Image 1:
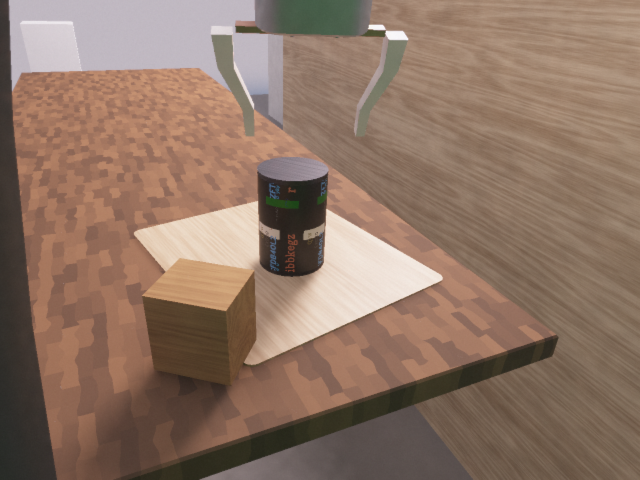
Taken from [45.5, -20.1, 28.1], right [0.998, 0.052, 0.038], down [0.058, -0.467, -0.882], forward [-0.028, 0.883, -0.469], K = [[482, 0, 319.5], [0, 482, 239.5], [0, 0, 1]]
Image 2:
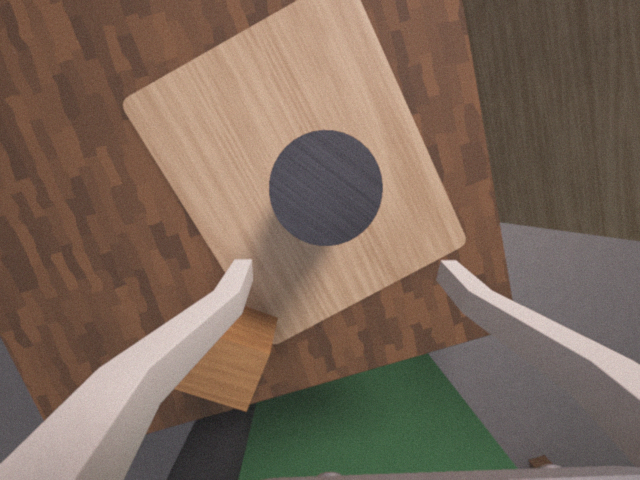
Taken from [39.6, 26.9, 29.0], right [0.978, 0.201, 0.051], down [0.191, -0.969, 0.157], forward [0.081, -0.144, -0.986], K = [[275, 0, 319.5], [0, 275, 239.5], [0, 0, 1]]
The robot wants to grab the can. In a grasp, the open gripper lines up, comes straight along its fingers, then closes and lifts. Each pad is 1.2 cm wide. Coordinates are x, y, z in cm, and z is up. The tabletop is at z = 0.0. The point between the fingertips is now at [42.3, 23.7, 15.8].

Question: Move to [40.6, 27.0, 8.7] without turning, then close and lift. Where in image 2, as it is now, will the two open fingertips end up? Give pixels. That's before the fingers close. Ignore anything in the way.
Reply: [255, 196] and [382, 198]

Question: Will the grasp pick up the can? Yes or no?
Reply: Yes
